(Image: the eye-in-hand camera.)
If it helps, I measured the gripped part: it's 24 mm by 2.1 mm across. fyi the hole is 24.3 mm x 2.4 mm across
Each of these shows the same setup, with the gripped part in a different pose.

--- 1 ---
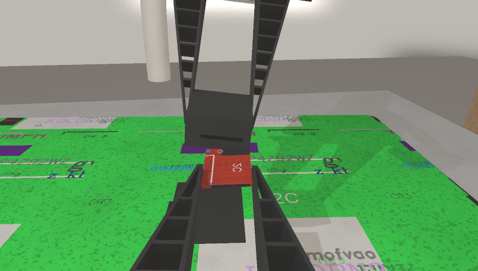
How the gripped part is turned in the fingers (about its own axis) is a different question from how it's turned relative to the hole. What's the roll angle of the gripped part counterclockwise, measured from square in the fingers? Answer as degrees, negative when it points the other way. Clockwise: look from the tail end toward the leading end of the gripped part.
5

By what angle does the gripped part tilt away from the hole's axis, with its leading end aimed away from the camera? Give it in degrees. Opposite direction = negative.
0

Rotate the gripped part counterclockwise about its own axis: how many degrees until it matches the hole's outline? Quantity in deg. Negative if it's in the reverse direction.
-9
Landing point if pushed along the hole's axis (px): [228, 144]

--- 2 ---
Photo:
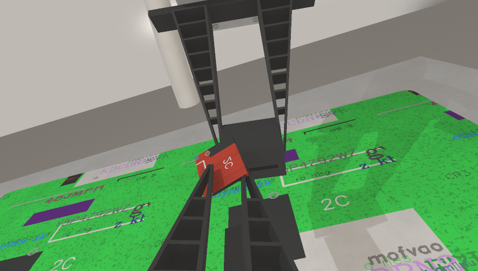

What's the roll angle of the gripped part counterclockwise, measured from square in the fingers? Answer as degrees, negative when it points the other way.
31

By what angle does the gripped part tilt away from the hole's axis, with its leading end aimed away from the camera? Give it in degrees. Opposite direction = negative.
-6

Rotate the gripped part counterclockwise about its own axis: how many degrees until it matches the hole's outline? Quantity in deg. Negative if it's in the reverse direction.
-20
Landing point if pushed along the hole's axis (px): [214, 144]

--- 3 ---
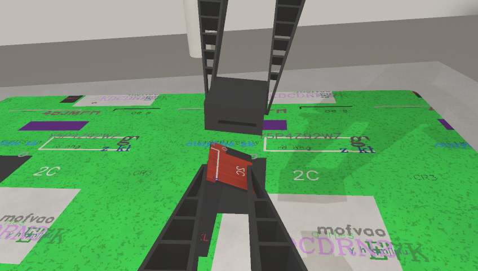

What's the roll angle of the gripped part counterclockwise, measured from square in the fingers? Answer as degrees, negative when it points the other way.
-21

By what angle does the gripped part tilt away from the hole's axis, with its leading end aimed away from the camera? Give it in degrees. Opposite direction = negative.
8

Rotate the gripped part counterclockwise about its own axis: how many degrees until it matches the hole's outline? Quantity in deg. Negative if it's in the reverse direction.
21
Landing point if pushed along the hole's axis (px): [237, 123]

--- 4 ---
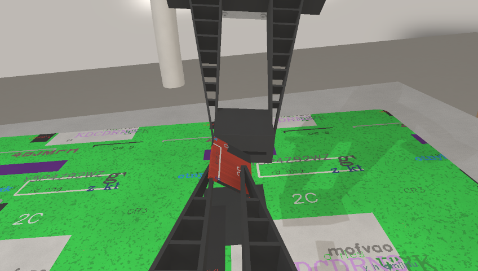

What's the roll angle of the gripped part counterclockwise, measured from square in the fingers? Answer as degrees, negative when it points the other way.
-31

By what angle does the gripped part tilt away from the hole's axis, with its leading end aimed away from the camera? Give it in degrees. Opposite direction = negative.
-3

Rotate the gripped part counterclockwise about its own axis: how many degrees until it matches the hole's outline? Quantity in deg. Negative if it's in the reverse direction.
31
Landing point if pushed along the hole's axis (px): [231, 130]

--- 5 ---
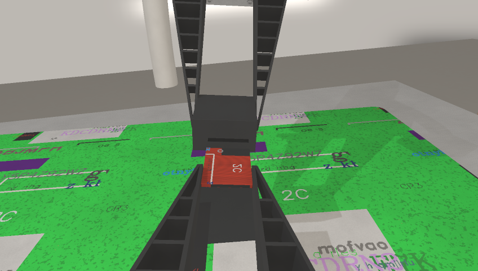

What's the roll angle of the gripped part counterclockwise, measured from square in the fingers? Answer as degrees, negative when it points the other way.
0

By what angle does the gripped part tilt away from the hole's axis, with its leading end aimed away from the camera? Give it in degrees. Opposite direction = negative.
0

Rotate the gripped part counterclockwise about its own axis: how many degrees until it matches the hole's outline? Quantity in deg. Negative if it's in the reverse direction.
0
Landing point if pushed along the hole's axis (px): [228, 140]

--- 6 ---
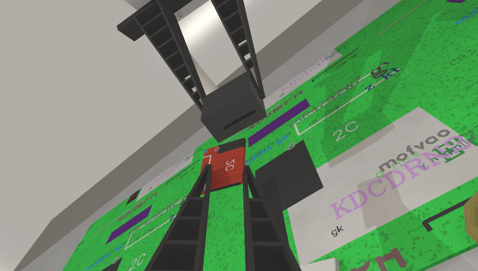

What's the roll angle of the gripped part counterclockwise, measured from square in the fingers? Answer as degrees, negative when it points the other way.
26

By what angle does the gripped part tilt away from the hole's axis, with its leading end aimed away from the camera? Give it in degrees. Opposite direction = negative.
-8

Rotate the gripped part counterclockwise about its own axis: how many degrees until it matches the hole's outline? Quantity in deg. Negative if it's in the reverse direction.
8
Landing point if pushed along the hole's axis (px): [225, 119]

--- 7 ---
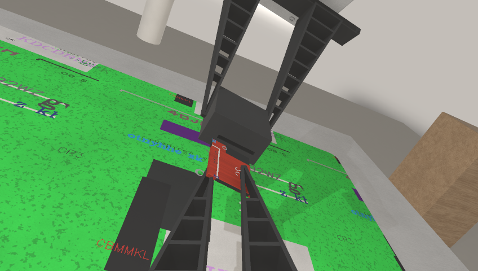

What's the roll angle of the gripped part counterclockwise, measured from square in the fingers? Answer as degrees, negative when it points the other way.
-31

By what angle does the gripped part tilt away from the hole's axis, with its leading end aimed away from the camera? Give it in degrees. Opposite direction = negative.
2

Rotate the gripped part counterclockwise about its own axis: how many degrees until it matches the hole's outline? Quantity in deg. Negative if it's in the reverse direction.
3
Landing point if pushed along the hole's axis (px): [230, 142]

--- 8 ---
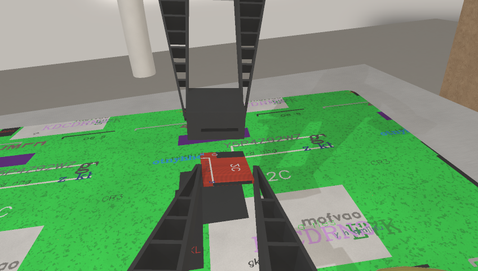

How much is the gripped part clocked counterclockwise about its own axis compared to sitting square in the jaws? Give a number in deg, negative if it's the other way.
1

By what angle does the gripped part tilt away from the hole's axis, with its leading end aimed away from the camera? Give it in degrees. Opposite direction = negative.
9

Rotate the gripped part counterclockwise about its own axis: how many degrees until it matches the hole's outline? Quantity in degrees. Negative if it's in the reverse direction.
0
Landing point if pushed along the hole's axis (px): [218, 126]
